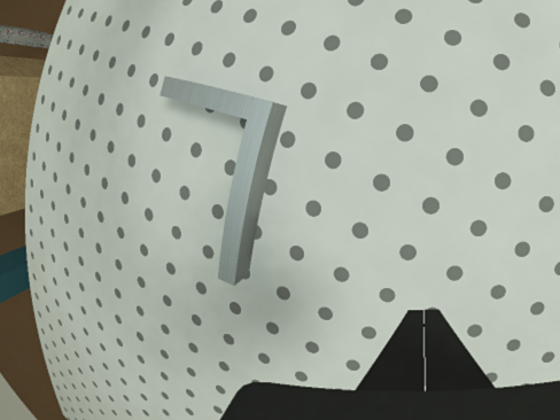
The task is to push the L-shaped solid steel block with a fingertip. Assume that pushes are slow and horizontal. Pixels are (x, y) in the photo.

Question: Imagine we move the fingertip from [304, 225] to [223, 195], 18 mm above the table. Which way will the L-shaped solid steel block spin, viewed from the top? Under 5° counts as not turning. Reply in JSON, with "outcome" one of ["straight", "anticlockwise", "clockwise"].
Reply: {"outcome": "clockwise"}
